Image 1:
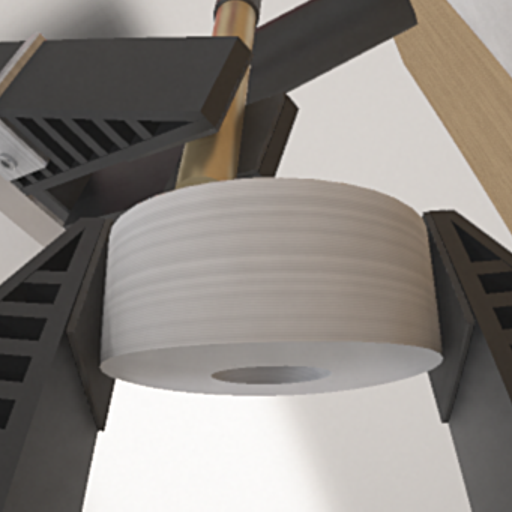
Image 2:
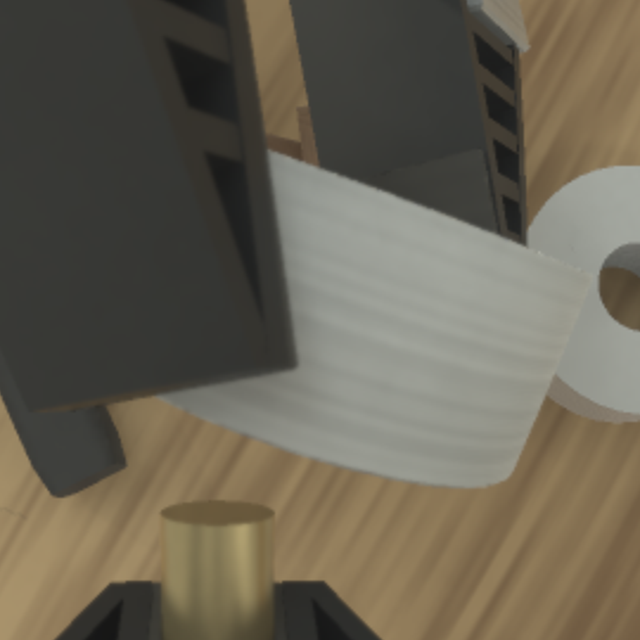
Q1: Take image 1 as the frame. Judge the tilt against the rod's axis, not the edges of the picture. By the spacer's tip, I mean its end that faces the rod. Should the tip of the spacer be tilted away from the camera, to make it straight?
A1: Yes
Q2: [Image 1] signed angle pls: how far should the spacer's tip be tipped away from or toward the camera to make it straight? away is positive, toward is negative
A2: +20°
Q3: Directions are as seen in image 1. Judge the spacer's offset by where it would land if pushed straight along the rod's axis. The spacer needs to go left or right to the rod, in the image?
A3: Left
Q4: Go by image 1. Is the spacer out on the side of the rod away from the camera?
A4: No
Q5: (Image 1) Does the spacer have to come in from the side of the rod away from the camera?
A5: No
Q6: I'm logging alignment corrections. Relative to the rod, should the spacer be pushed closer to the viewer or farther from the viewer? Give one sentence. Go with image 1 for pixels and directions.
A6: It should be pushed farther from the viewer.
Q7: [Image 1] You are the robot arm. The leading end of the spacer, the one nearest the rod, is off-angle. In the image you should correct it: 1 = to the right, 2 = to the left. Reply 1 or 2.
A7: 1
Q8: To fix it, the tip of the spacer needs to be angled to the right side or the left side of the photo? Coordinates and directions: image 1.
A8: It needs to be angled to the right side.
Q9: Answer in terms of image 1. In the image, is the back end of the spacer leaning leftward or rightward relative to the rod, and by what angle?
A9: Rightward, 6°
